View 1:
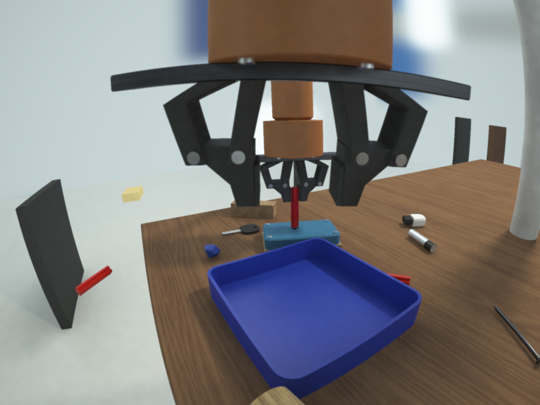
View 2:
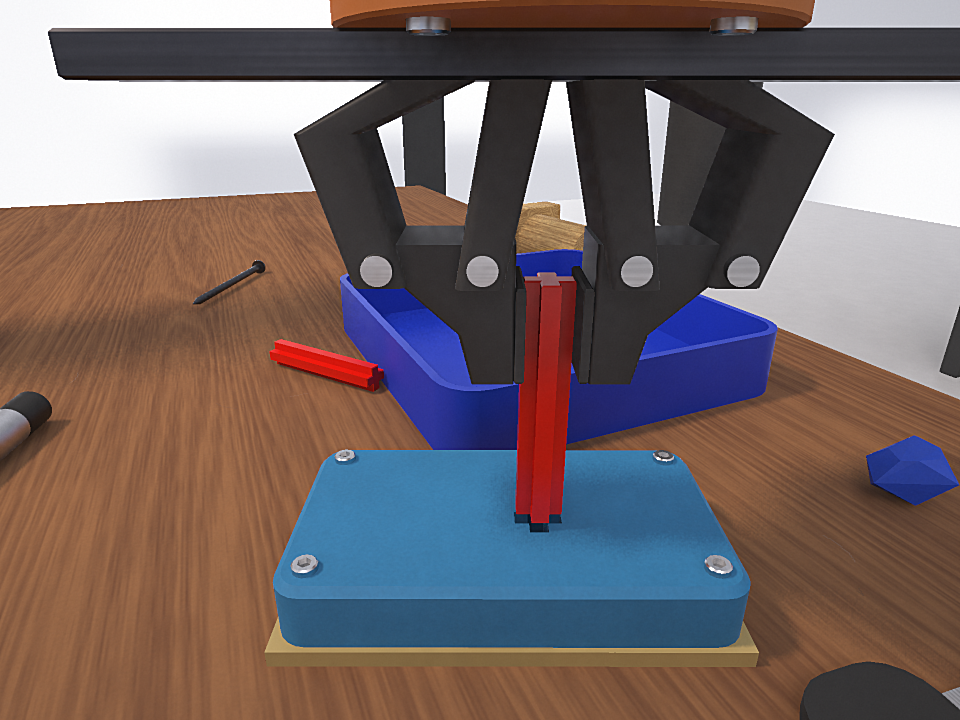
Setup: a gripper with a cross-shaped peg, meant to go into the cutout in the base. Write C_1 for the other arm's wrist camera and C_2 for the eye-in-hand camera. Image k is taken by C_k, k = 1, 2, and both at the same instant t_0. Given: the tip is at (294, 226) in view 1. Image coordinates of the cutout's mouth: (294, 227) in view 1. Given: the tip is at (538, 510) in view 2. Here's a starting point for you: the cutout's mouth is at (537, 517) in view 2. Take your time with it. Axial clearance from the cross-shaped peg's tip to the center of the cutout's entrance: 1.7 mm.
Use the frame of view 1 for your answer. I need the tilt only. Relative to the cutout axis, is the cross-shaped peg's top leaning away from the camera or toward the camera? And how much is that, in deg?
0°
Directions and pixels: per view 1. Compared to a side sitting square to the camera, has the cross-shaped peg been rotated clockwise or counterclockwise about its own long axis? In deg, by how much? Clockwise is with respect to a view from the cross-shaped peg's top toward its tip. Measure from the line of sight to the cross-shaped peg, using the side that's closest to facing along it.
Hard to tell from this view: probably between 35° clockwise and 26° counterclockwise. I'd look again from closer, or from another side.
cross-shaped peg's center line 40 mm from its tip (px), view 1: (294, 192)
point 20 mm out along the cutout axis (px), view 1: (294, 211)
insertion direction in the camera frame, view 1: [0.04, 0.96, 0.29]
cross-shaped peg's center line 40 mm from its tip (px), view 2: (547, 310)
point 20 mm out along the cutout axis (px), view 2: (541, 425)
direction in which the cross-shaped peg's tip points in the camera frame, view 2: [0.00, 0.92, 0.38]
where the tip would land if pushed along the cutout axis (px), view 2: (537, 517)
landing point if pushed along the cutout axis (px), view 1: (294, 227)
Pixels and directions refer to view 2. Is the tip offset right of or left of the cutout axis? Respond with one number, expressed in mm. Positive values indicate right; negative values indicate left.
0
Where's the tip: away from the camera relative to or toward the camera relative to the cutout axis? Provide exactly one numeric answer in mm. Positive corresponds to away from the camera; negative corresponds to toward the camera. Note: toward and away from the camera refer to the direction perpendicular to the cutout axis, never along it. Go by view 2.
0
